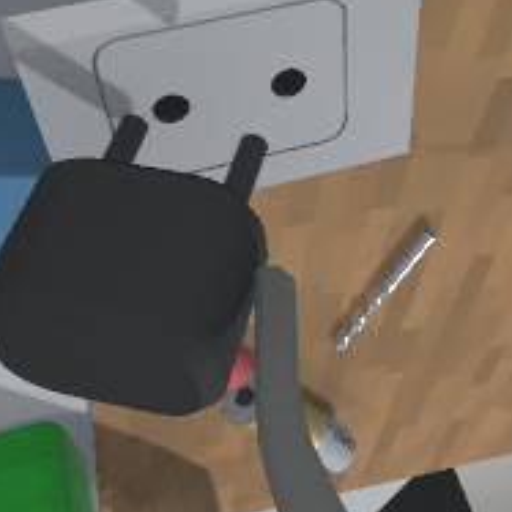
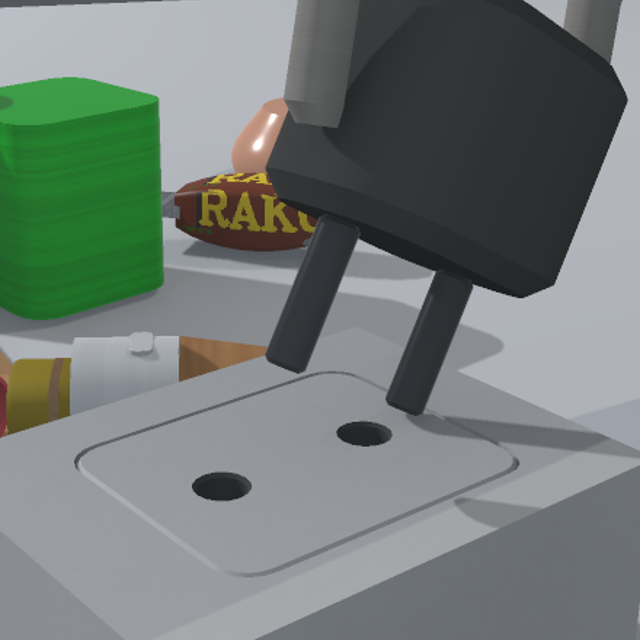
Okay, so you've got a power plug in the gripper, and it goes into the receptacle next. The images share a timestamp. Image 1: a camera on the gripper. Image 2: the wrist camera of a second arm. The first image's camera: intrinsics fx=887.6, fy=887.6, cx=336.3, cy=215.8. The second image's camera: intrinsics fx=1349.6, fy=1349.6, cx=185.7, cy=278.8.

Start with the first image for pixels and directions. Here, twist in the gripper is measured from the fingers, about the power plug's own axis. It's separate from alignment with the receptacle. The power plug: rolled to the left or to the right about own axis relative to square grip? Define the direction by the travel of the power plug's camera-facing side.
right

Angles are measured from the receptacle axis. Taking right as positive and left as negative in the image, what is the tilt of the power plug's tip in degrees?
30°

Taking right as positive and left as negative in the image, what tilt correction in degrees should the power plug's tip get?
-30°

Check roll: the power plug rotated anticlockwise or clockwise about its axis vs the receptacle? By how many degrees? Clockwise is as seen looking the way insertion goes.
1° clockwise

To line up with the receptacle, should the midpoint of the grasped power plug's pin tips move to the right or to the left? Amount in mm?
6.9 mm right
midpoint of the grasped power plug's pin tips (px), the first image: (195, 131)
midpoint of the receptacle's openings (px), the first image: (230, 95)
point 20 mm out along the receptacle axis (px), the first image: (262, 186)
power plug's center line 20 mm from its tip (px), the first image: (150, 234)
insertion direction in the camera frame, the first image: [-0.30, -0.73, 0.61]
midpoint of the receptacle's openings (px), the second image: (295, 458)
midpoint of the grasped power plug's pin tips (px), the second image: (345, 389)
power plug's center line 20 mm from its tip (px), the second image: (416, 212)
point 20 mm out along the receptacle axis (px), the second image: (297, 276)
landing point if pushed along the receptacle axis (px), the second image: (344, 439)
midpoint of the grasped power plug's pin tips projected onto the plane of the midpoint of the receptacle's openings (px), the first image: (187, 107)

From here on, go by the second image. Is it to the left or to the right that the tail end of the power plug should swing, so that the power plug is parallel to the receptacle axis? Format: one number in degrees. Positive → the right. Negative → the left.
-21

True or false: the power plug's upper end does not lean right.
false
